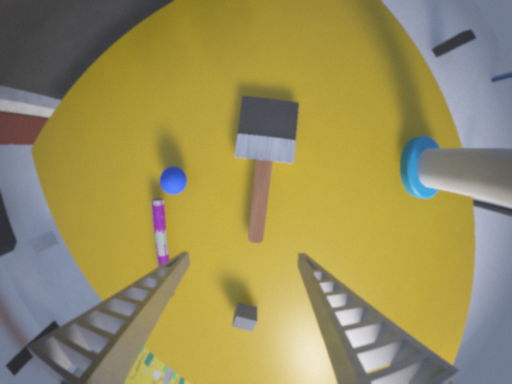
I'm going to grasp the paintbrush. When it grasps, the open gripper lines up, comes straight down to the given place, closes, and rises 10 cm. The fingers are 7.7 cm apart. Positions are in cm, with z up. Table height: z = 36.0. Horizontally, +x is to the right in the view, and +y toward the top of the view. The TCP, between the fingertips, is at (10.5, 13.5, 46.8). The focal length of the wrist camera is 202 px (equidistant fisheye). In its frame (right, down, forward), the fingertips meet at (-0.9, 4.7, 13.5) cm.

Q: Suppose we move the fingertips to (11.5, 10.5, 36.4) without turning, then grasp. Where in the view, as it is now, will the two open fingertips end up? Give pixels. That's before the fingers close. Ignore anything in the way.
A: (225, 243) and (288, 242)

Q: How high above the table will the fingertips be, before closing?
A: 0.4 cm

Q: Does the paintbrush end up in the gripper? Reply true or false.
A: false

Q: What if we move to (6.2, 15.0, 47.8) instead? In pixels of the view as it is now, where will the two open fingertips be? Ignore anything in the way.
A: (128, 240) and (232, 246)

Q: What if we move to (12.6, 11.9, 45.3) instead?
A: (222, 268) and (317, 266)

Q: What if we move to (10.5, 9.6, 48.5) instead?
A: (190, 313) and (297, 316)

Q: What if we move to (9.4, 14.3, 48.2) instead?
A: (166, 255) and (284, 259)
